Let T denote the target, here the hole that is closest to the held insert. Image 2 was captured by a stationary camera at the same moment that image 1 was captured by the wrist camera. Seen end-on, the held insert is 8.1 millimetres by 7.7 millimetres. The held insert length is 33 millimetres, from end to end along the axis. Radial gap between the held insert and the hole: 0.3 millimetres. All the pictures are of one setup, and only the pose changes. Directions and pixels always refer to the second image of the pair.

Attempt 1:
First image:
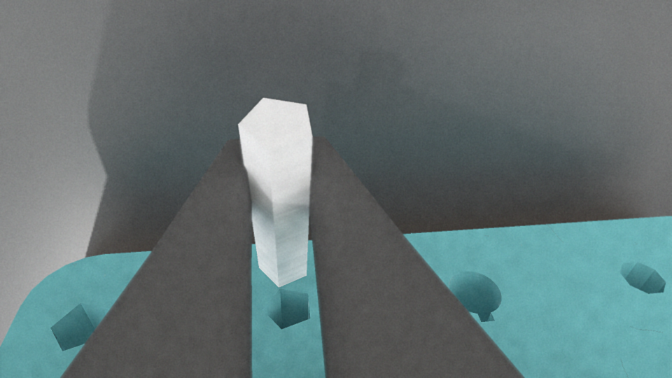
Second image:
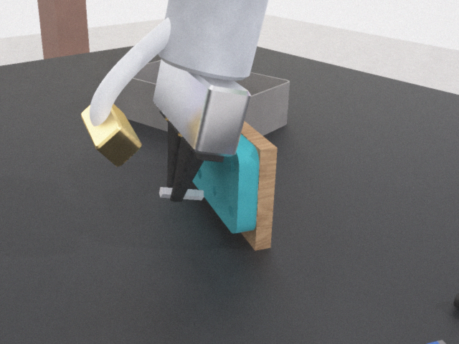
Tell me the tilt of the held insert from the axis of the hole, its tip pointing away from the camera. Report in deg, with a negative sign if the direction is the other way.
+6
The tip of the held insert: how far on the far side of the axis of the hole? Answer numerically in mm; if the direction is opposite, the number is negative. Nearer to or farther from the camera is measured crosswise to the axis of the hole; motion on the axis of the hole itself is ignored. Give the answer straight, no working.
0
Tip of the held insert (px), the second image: (202, 194)
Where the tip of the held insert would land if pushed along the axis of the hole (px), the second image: (214, 192)

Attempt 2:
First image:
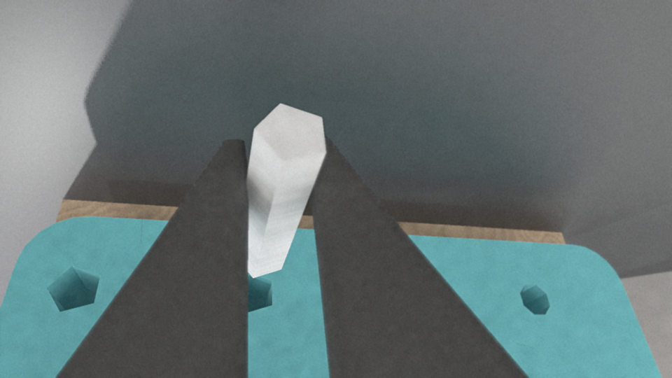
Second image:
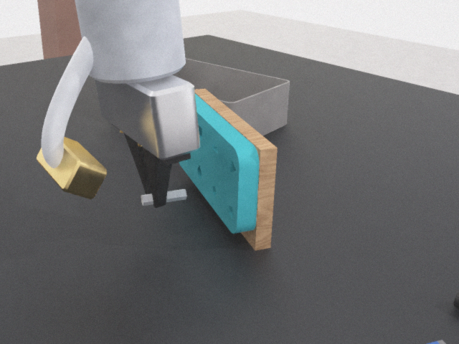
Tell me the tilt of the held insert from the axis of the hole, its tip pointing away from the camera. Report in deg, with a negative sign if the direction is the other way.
0
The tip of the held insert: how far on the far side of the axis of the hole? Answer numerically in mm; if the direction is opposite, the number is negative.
-2
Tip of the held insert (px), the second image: (185, 193)
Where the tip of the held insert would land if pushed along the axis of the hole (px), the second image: (214, 189)

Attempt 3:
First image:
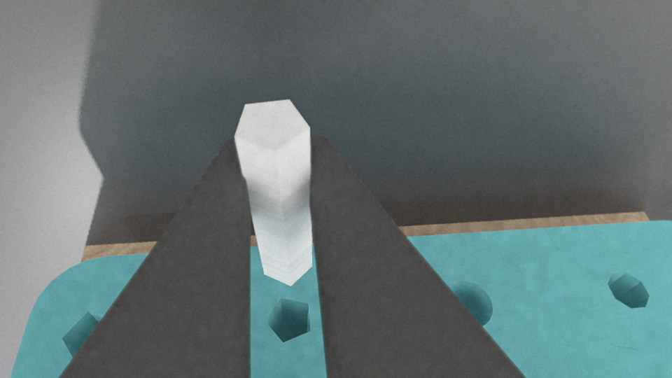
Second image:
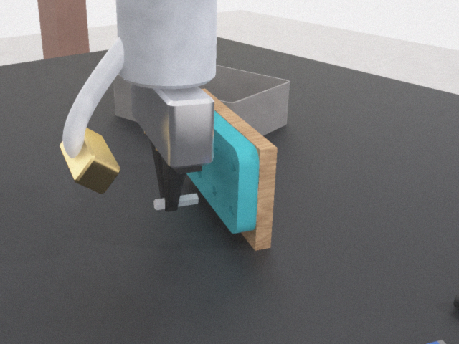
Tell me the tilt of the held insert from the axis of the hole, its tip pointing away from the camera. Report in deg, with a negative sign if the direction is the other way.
+2
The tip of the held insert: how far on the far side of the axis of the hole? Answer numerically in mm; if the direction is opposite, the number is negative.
+2
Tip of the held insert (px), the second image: (196, 198)
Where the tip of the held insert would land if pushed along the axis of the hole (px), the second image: (214, 195)

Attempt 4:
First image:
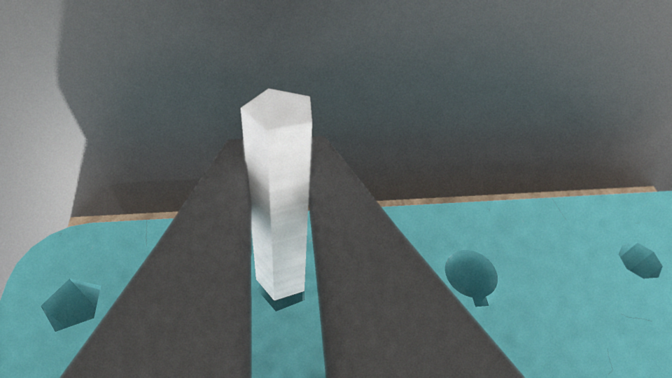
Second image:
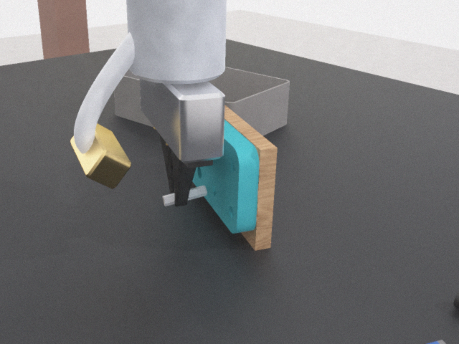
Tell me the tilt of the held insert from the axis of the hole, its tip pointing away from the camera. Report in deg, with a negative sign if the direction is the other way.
-5
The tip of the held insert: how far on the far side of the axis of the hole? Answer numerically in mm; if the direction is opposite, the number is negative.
-1
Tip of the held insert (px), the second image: (205, 190)
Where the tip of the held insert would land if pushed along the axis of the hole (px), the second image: (214, 188)

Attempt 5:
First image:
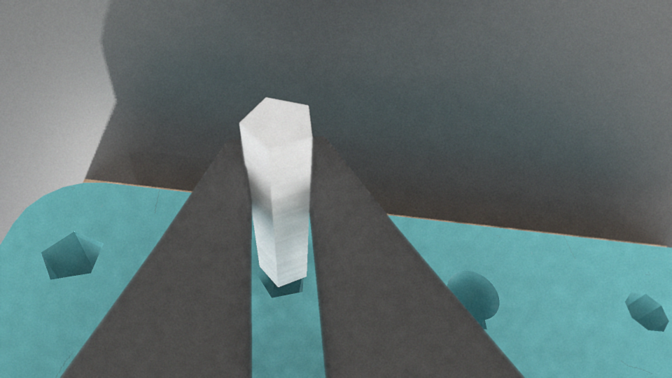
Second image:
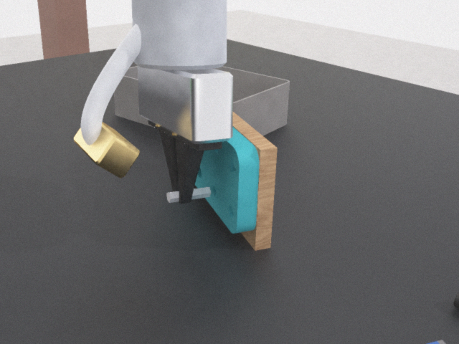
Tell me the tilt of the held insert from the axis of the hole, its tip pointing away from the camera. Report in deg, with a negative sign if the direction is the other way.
+6
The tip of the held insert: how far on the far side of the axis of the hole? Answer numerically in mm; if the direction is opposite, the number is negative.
0
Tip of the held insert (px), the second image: (208, 191)
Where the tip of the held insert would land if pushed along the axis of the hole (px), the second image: (214, 190)
